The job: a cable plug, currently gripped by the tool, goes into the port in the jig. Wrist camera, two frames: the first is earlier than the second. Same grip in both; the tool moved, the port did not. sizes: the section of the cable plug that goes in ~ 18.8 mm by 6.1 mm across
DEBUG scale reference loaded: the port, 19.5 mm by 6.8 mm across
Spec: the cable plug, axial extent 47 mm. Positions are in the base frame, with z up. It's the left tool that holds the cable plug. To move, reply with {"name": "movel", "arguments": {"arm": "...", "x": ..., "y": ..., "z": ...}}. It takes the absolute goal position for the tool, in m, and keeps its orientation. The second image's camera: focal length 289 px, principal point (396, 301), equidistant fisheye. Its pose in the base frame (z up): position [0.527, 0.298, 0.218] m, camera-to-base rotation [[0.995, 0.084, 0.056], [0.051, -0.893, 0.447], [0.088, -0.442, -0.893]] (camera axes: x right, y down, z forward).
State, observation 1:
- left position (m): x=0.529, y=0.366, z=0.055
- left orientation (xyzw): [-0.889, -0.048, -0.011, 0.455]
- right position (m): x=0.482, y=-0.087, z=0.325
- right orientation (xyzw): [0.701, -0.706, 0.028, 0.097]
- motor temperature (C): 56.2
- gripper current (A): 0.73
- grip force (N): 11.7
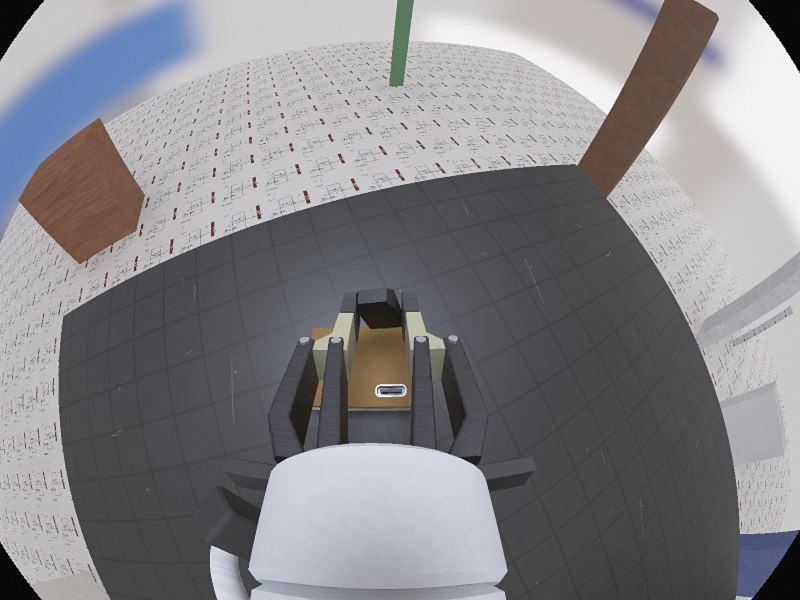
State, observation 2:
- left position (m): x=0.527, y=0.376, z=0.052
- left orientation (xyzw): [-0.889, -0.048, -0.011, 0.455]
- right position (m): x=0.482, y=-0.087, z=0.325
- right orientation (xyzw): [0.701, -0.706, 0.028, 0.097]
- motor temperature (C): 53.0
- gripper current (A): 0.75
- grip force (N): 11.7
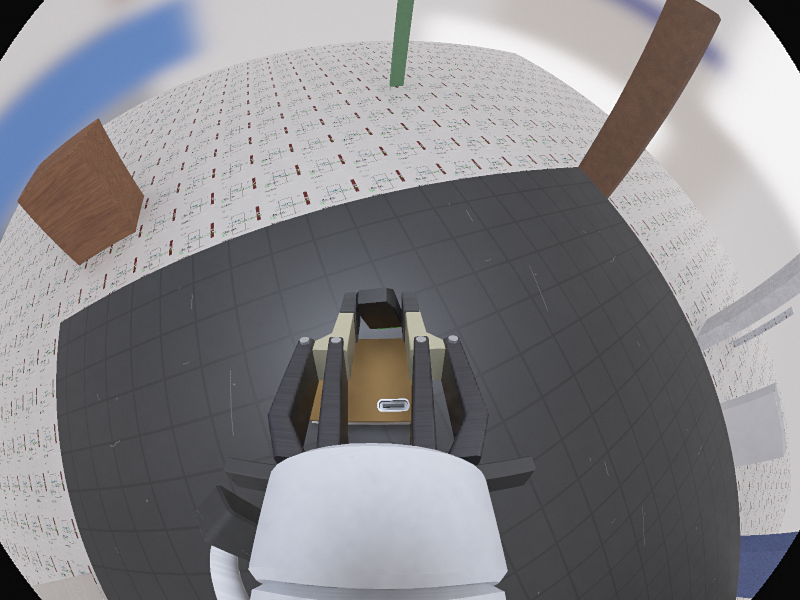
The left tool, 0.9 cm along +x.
{"name": "movel", "arguments": {"arm": "left", "x": 0.536, "y": 0.376, "z": 0.052}}
